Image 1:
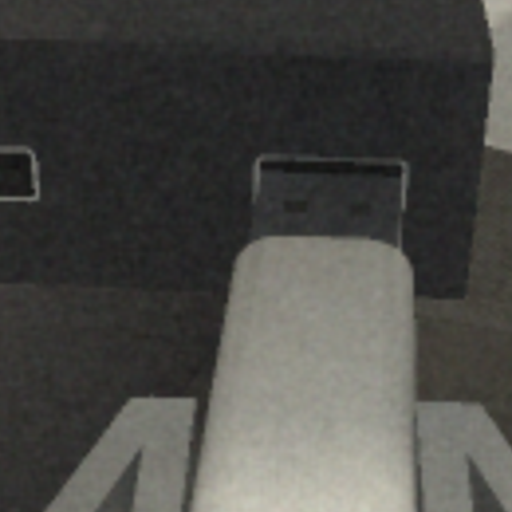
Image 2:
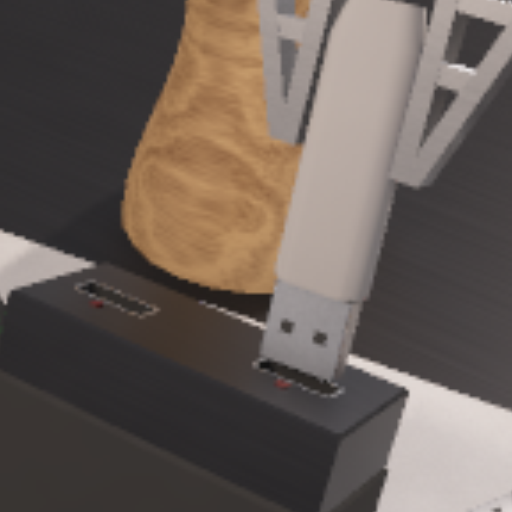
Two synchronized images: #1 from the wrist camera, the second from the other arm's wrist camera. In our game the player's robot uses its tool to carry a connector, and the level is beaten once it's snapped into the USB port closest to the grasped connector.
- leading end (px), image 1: (330, 195)
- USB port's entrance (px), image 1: (330, 184)
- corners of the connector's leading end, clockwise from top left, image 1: (260, 169), (401, 175), (398, 219), (261, 214)
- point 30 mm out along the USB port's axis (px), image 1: (329, 429)
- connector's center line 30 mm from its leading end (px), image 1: (310, 428)
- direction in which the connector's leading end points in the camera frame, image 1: [0.04, -0.52, 0.85]
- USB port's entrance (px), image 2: (297, 377)
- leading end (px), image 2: (300, 367)
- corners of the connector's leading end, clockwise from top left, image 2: (257, 356), (270, 350), (343, 377), (331, 384)
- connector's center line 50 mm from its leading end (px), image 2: (383, 23)
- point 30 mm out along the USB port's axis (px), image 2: (350, 179)
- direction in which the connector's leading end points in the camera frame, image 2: [-0.21, 0.94, 0.27]
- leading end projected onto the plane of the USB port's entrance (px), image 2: (297, 377)
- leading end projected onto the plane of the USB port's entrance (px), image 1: (330, 184)
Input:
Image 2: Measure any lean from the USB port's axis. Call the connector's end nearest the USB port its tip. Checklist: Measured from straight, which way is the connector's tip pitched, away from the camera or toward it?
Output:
The tip is pitched 3.7° toward the camera.
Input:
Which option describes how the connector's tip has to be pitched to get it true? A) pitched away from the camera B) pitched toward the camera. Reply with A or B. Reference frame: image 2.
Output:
A
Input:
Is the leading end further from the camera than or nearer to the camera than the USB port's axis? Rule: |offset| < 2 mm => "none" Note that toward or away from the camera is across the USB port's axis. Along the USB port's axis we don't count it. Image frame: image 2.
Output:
none
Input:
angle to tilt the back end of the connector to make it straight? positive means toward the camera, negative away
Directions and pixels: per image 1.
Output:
-3.1°
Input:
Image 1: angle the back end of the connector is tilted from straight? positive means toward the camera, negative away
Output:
+3.1°
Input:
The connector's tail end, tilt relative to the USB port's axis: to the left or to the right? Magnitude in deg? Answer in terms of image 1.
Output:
left, 2.3°
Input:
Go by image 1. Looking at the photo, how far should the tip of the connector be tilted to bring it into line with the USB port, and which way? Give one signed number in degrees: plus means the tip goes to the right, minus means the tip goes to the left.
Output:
-2.3°
